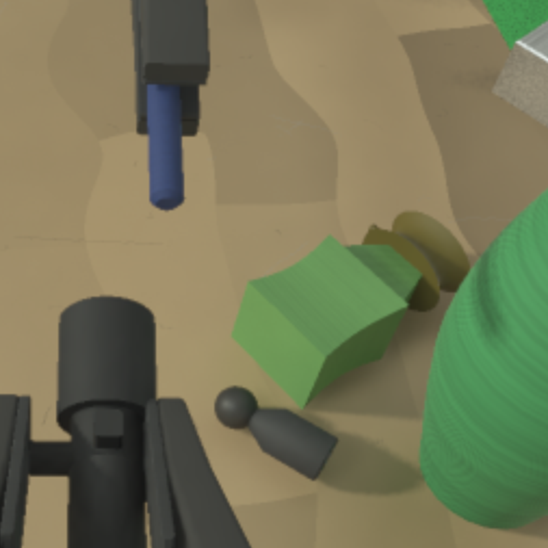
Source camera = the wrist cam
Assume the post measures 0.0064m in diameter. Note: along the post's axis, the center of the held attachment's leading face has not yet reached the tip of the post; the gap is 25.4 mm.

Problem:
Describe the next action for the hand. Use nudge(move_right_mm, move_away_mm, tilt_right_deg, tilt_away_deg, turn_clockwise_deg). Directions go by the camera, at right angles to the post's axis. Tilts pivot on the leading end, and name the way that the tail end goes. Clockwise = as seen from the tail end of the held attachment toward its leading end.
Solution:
nudge(10.9, 1.8, 0, 0, 0)

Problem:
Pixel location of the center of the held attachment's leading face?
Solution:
[107, 319]

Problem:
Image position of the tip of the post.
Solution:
[167, 204]

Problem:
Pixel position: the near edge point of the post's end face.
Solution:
[167, 197]

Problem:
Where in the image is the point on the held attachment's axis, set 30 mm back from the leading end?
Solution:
[106, 485]

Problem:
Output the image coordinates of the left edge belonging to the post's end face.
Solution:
[156, 204]

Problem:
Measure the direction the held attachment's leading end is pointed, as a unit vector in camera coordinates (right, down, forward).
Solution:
[0.06, -0.84, 0.54]

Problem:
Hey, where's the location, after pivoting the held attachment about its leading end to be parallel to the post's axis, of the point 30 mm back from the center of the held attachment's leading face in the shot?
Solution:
[106, 485]

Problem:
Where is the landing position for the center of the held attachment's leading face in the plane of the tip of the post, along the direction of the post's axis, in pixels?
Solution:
[107, 199]

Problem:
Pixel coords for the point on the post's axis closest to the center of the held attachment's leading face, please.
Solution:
[171, 324]

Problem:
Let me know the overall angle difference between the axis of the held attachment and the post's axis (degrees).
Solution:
0°
